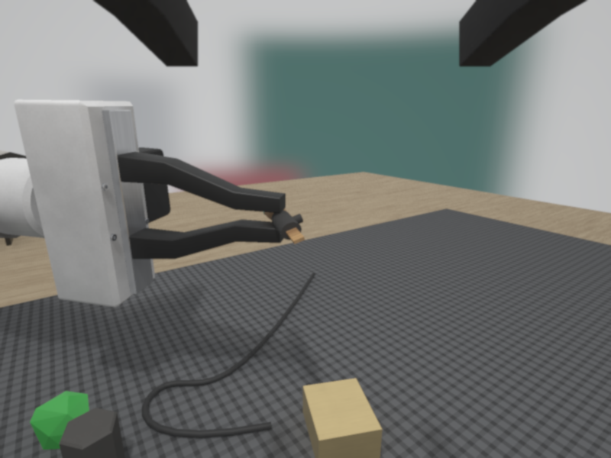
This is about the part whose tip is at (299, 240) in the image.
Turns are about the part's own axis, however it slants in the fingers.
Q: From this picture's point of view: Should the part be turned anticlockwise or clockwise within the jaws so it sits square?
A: Clockwise
